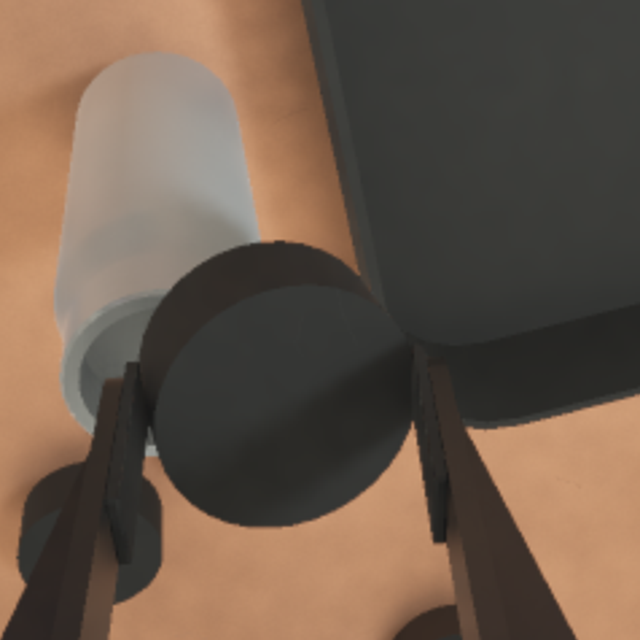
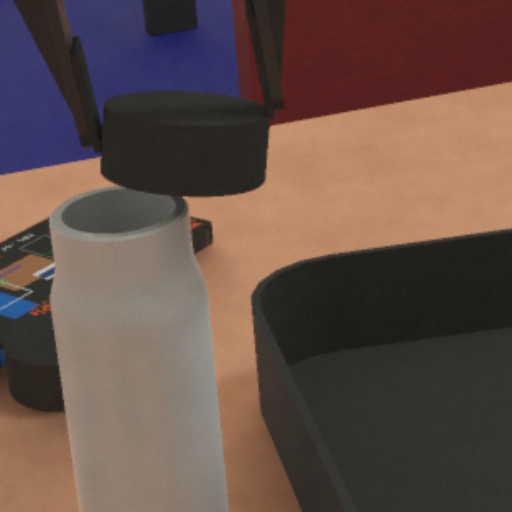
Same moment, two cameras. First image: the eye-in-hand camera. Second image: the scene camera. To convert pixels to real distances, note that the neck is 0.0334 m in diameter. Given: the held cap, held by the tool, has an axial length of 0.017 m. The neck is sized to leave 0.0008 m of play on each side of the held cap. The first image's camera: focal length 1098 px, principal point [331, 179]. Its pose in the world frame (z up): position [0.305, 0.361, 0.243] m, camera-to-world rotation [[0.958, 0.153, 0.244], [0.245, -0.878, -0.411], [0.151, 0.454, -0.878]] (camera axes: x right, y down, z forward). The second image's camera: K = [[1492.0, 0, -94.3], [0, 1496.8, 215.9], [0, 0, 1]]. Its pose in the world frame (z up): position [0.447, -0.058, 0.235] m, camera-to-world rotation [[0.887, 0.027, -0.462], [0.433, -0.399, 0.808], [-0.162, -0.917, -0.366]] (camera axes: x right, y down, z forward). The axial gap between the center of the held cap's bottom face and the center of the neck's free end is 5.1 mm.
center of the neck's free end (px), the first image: [165, 378]
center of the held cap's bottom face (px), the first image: [263, 356]
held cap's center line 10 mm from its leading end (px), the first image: [279, 388]
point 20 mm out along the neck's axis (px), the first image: [168, 463]
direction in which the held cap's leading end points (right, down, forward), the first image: [-0.30, -0.32, 0.90]
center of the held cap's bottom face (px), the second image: [181, 175]
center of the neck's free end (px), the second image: [117, 210]
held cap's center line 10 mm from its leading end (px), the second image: [184, 134]
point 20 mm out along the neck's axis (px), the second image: [108, 131]
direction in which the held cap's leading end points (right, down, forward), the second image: [-0.01, 0.96, 0.28]
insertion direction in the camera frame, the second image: [0.16, 0.92, 0.37]
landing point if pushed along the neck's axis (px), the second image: [183, 195]
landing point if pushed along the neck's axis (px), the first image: [260, 337]
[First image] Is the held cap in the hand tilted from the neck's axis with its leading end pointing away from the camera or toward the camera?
away
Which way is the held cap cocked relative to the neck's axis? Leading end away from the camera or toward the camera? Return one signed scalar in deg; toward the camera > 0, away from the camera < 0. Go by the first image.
-7
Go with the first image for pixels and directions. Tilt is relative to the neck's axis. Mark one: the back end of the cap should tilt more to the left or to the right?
left
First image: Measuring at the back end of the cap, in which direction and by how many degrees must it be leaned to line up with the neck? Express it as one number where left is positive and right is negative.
+9°
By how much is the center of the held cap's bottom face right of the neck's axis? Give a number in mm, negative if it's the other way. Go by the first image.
15.6
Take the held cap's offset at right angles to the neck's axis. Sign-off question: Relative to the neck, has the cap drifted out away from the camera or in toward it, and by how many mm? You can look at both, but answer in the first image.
In toward the camera, 6.0 mm
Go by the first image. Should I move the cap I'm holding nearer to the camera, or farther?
I should move it farther.
